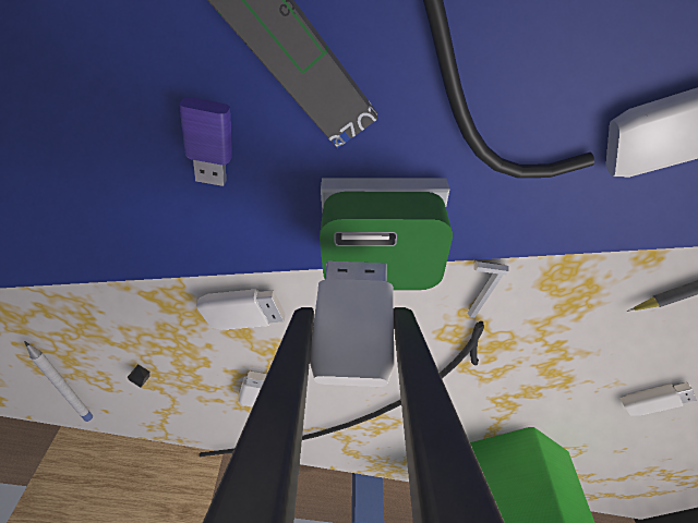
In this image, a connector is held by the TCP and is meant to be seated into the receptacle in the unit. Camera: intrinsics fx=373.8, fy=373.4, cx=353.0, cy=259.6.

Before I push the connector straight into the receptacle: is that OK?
Not yet. Tilt the connector's tail end 9 degrees toward the viewer, pivoting on its tip. Shift the connector 3.5 mm to the right and 6.3 mm toward the viewer. Then guide it straight in.
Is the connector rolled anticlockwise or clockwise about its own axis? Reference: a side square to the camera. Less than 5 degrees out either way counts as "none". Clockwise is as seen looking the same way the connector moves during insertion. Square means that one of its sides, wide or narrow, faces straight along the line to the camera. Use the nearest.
none
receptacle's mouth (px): (365, 239)
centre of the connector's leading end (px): (356, 266)
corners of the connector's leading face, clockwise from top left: (326, 260), (387, 262), (386, 271), (327, 269)
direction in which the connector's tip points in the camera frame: [0.05, -0.80, 0.59]
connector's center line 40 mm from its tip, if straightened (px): (355, 353)
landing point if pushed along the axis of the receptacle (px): (356, 250)
